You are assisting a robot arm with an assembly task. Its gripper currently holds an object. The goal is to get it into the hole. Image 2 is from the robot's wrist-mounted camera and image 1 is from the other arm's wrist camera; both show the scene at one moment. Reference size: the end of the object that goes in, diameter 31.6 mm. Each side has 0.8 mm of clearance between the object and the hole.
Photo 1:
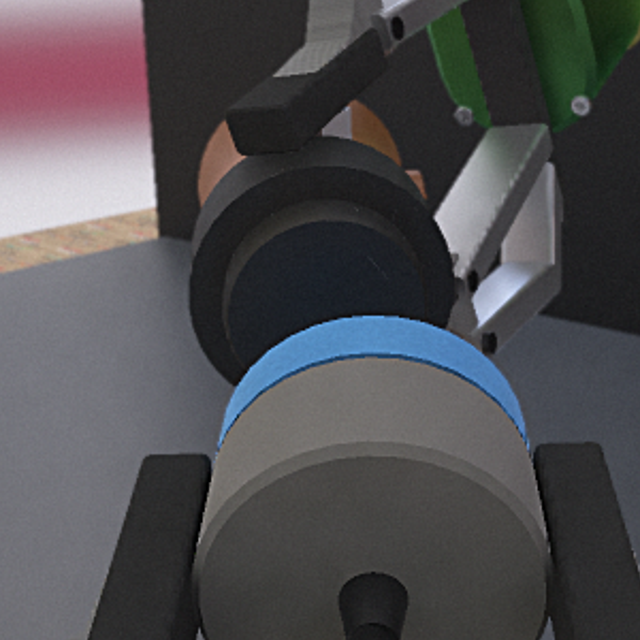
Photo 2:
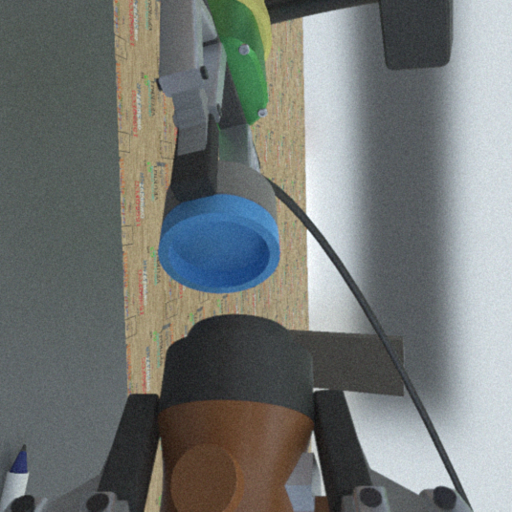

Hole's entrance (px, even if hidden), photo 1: (373, 449)
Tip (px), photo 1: (327, 313)
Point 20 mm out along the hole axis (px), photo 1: (374, 365)
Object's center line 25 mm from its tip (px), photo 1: (315, 253)
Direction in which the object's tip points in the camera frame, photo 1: [0.15, 0.25, -0.96]
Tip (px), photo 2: (240, 336)
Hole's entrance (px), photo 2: (219, 256)
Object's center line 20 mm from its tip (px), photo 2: (236, 404)
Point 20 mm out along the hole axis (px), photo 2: (218, 306)
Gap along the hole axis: 27.0 mm
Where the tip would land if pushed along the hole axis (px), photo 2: (239, 267)
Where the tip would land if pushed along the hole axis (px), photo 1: (319, 419)
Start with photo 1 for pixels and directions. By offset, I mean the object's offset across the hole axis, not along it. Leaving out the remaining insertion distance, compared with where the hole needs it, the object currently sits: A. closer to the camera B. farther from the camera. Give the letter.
A
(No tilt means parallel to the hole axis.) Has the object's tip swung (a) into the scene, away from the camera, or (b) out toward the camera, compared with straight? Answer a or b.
b
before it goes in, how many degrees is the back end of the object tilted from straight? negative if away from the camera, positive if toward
-6°
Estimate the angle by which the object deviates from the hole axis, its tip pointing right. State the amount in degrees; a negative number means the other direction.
7
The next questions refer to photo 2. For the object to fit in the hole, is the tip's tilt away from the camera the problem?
No
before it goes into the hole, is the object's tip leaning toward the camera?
yes
